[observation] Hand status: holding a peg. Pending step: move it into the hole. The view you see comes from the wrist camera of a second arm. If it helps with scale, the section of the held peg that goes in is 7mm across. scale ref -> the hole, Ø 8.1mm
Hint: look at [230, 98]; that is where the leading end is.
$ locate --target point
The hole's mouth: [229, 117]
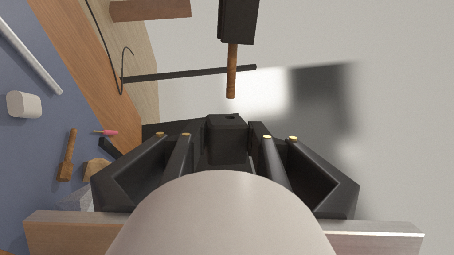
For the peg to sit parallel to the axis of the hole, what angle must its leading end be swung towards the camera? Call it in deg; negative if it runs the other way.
-1
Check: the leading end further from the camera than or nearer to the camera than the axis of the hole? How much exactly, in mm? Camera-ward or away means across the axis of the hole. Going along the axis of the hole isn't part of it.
Unclear from this view: somewhere between 5.0 mm nearer and 7.0 mm further. I'd look again from closer, or from another side.
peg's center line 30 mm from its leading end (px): [232, 58]
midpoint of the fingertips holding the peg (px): [233, 41]
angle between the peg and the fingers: 8°
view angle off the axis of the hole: 73°
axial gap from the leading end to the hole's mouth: 15.4 mm
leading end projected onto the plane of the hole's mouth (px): [229, 116]
